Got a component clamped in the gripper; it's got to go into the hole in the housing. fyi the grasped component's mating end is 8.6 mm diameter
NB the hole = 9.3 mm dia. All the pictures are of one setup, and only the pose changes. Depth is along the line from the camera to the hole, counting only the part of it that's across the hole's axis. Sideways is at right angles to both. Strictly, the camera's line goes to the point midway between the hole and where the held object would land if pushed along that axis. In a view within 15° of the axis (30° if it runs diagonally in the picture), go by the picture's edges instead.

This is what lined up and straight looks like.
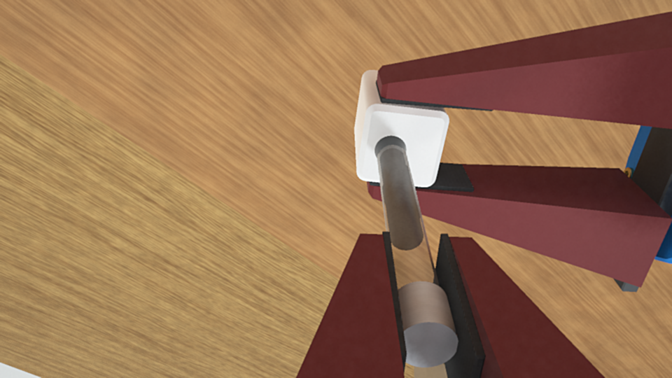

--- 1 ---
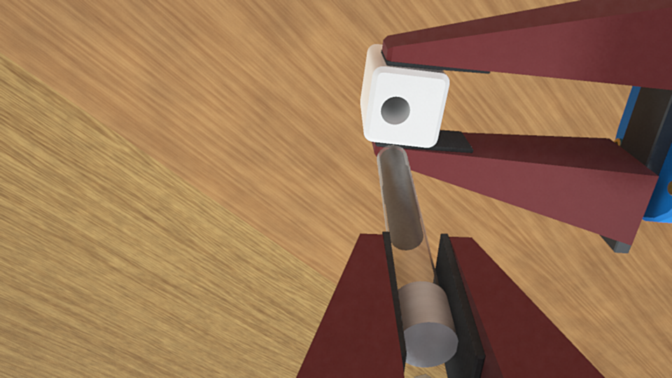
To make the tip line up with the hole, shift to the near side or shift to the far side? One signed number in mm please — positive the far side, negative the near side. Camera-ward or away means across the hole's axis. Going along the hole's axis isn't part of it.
-5.5
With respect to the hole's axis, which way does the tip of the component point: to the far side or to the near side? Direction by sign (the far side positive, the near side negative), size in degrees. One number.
-2
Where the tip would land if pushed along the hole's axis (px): (385, 130)
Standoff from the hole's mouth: 21.6 mm

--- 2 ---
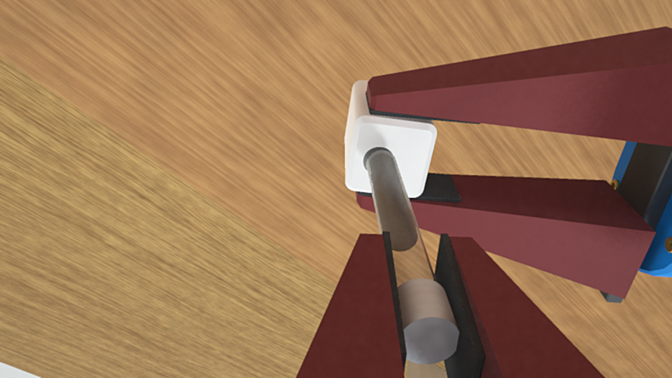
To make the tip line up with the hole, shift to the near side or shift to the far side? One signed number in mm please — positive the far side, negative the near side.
1.8
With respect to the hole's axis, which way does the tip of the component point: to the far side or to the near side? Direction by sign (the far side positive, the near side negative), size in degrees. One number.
2
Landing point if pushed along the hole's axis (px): (379, 155)
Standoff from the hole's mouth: 4.8 mm

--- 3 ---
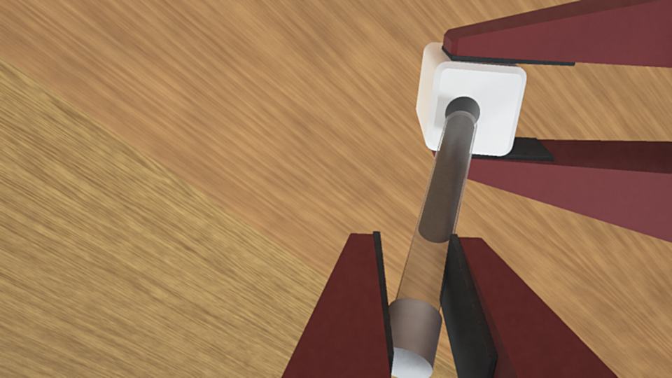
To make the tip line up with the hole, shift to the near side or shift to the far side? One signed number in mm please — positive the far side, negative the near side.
-1.4
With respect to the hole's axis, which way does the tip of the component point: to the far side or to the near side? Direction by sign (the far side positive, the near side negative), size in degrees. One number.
-10
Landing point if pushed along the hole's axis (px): (459, 120)
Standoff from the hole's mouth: 2.6 mm

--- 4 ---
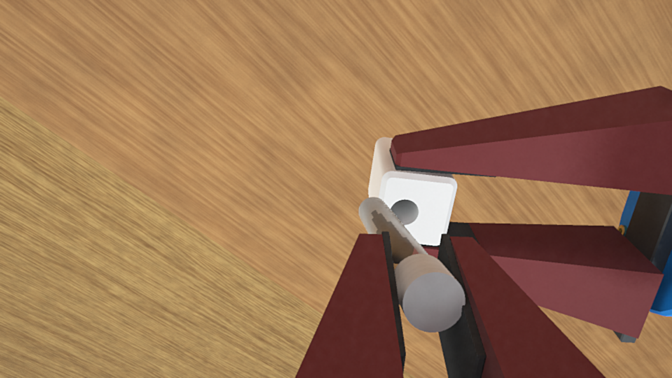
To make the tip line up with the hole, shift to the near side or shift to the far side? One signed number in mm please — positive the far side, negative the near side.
9.0
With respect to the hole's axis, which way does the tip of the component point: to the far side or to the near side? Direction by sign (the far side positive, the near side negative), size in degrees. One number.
13
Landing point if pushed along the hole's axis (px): (370, 192)
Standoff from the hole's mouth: 12.5 mm

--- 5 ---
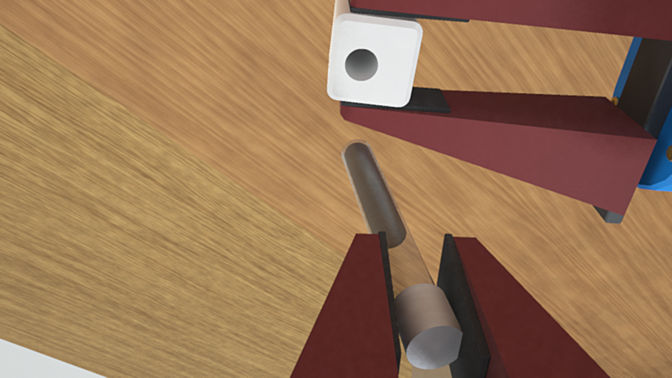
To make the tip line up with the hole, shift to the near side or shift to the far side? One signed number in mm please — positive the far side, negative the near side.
-21.0
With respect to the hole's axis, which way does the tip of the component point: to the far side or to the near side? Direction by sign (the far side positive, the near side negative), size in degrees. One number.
-1
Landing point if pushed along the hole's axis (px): (355, 134)
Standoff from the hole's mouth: 10.8 mm

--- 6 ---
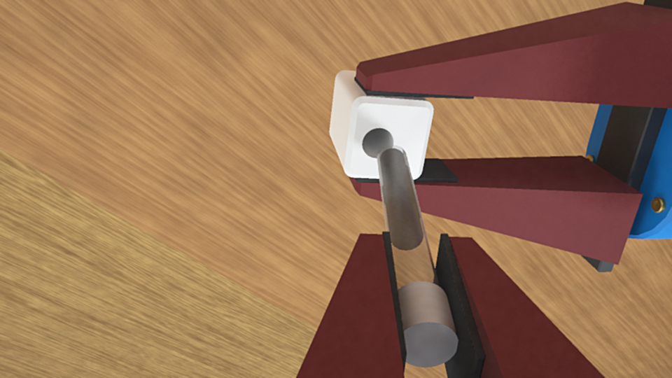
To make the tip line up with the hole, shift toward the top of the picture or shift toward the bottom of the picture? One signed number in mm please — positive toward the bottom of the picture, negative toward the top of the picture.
-2.7
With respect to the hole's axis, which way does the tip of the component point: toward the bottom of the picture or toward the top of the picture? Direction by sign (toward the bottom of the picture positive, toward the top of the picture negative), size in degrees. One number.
-4
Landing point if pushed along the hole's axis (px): (388, 151)
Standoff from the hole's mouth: 4.7 mm

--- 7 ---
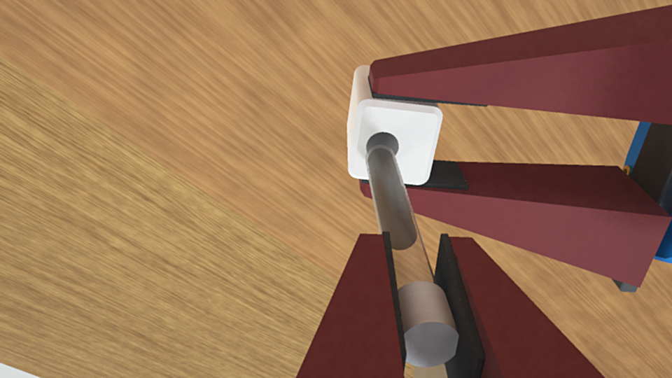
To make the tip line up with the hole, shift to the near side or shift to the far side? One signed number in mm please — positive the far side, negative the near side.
-2.3
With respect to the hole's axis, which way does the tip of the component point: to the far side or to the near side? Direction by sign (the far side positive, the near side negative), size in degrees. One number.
-1
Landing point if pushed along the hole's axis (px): (379, 155)
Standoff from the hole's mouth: 1.6 mm
